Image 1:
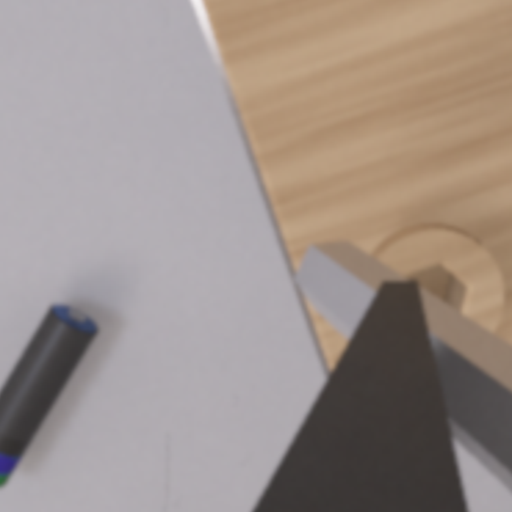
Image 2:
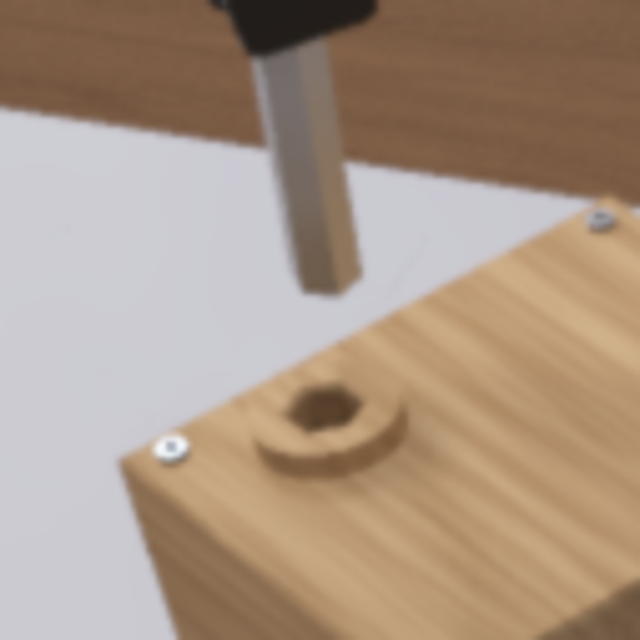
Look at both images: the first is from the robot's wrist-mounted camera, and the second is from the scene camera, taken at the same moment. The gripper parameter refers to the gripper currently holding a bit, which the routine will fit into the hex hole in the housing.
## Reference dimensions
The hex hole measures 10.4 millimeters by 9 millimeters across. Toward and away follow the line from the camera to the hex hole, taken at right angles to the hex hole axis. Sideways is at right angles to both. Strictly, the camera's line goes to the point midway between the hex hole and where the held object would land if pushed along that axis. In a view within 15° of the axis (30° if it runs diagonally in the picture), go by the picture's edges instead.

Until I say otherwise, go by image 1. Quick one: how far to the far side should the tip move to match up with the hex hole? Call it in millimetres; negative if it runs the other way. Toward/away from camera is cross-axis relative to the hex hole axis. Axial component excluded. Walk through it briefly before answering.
Image 1: tip at (329, 273), hex hole at (433, 300)
Image 2: tip at (327, 276), hex hole at (324, 406)
Let g be the gap along the axis, d the offset away from image 1's camera, and s the offset to the right in image 1
s ≈ -10.7 mm
In image 1 it looks -10.1 mm out along the axis: 0.35 g + 0.93 d + 0.09 s = -10.1
In image 2 it looks 16.1 mm out along the axis: 0.81 g - 0.32 d - 0.49 s = 16.1
Solving: g = 8.3 mm, d = -12.9 mm
Final answer: 12.9

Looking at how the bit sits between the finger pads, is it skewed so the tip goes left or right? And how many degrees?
left, 16°

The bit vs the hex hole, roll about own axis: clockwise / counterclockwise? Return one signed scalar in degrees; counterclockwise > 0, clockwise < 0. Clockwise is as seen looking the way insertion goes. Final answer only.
-15

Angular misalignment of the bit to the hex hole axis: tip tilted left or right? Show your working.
Tip at (329, 273)
50 mm back along its center line: (481, 391)
If it were straight, that would be at (388, 431)
The difference has a component of 101.0 px right
At about 11.6 px/mm, that's 101.0 / 11.6 = 8.7 mm
Its tail end leans asin(8.7 / 50) = 10° that way, so its tip points left
Final answer: left

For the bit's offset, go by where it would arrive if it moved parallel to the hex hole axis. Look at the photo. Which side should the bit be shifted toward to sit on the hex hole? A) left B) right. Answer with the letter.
B

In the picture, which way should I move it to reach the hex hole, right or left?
right
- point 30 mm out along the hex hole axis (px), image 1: (483, 377)
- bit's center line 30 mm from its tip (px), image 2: (297, 102)
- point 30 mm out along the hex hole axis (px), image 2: (269, 216)
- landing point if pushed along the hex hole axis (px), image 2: (342, 328)
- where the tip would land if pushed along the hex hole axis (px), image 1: (323, 256)

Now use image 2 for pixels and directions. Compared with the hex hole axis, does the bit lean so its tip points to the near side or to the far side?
far side

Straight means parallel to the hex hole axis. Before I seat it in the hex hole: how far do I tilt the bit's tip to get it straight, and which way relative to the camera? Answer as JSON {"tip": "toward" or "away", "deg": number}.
{"tip": "toward", "deg": 9}
